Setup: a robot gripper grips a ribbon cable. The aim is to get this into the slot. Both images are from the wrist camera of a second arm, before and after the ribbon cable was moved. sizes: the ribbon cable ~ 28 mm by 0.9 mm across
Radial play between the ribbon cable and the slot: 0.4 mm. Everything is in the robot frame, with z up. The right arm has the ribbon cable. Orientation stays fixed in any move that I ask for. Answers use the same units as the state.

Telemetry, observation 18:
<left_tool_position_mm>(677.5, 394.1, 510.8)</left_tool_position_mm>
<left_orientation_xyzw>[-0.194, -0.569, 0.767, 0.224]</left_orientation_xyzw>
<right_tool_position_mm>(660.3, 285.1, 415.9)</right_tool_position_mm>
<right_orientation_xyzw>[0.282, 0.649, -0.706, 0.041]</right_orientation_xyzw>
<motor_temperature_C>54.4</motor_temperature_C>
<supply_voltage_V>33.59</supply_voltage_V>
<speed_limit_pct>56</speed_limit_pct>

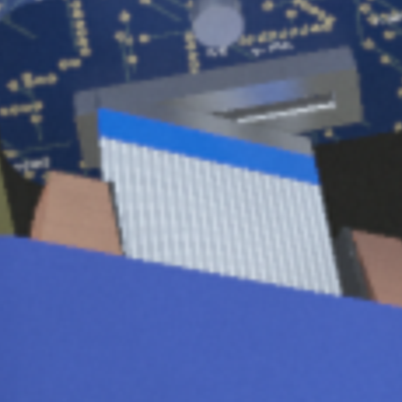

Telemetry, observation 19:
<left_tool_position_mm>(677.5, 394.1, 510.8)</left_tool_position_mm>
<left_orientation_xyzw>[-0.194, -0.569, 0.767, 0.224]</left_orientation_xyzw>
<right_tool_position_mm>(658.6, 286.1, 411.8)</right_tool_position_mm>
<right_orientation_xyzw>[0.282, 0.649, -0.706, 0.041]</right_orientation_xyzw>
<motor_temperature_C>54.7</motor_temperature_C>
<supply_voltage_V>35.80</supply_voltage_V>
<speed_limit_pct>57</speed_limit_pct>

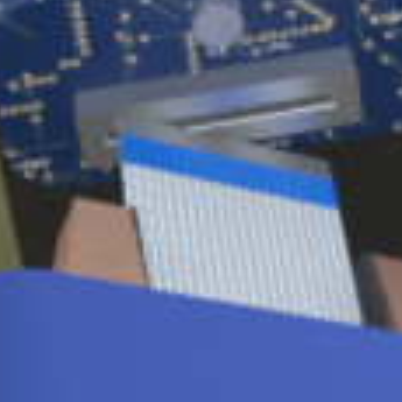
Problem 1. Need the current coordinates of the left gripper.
(677.5, 394.1, 510.8)
